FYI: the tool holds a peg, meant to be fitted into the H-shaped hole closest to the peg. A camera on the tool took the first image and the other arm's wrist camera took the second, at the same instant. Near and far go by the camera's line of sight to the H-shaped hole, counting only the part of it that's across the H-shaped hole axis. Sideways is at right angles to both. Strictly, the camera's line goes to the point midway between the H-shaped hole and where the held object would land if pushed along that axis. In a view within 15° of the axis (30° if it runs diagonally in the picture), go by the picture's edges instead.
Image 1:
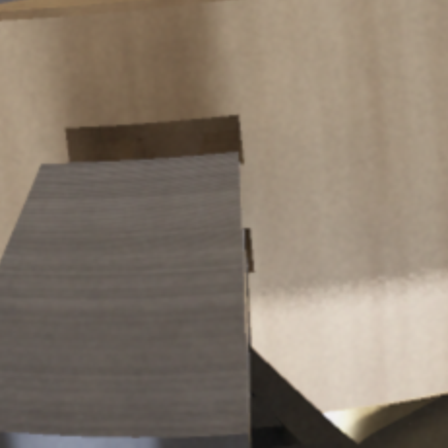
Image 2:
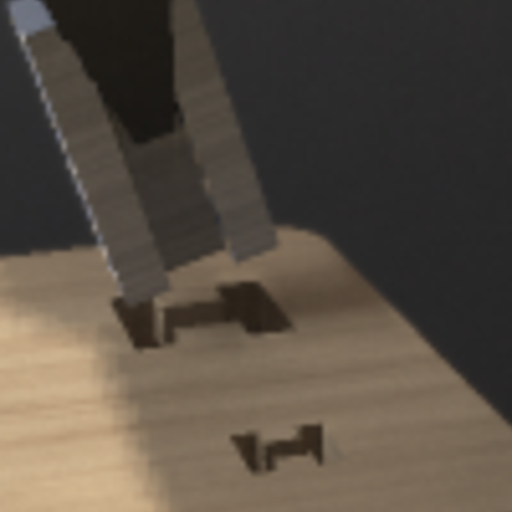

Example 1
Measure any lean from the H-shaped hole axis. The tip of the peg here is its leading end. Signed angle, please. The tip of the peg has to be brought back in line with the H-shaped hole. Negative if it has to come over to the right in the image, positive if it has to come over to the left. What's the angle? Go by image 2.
15°

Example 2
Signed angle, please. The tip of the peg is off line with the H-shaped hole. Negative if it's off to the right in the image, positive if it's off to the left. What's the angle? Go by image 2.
-15°

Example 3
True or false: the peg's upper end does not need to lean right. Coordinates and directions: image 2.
false

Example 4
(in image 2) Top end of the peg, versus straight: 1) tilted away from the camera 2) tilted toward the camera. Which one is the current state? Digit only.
2

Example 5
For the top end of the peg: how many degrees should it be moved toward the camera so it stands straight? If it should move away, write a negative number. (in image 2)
-5°

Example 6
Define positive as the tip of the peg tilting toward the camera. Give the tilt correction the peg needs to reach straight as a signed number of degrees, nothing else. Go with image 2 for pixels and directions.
5

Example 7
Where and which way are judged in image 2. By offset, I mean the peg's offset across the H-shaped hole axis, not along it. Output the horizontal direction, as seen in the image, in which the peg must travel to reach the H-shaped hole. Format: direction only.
right
